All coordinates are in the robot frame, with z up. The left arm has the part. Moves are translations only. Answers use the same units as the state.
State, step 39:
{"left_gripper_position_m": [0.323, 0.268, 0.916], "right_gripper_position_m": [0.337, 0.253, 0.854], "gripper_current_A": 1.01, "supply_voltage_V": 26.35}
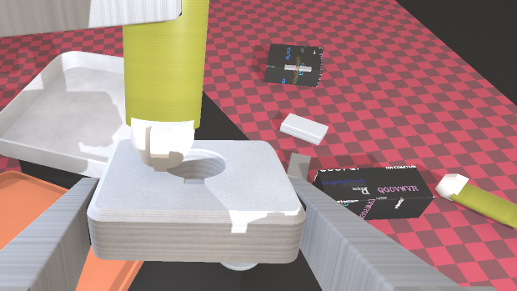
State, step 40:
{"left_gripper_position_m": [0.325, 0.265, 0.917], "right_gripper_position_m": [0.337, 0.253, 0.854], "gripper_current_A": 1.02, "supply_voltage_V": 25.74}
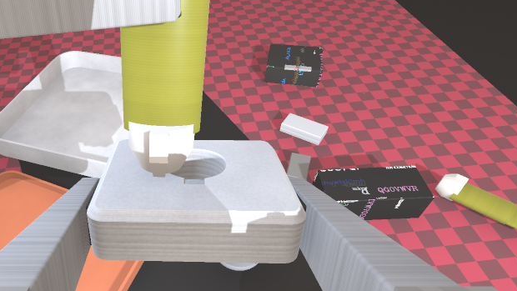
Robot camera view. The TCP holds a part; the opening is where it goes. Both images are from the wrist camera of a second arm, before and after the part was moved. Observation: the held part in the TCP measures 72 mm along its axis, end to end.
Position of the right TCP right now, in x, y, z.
[0.337, 0.253, 0.854]
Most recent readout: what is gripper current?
1.02 A
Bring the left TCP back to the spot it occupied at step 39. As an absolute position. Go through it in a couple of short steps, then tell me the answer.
Now at [0.325, 0.265, 0.917]
Move by [-0.002, 0.003, -0.001]
x: 0.325 - 0.002 = 0.323
y: 0.265 + 0.003 = 0.268
z: 0.917 - 0.001 = 0.916
=> [0.323, 0.268, 0.916]
